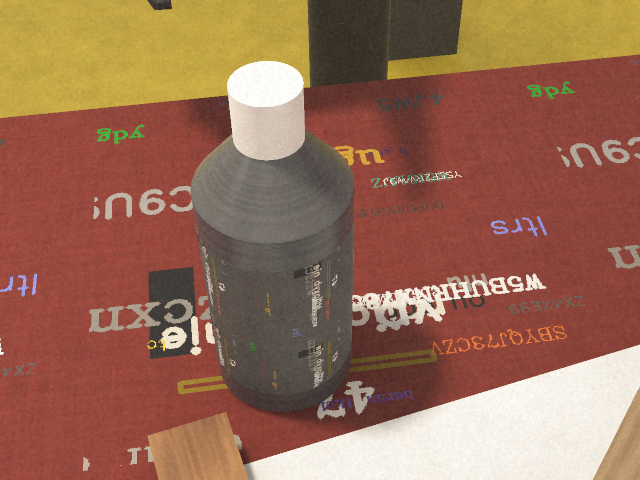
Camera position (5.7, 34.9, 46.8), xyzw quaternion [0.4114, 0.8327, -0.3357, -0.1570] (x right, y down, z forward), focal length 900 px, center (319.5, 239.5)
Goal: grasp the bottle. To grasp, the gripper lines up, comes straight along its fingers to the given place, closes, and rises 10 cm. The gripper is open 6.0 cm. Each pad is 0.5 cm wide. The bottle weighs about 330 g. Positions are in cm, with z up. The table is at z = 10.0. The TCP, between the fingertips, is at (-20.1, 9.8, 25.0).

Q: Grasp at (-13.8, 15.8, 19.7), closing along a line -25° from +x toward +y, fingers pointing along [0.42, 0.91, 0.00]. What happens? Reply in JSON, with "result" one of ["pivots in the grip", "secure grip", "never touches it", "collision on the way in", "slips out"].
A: {"result": "collision on the way in"}
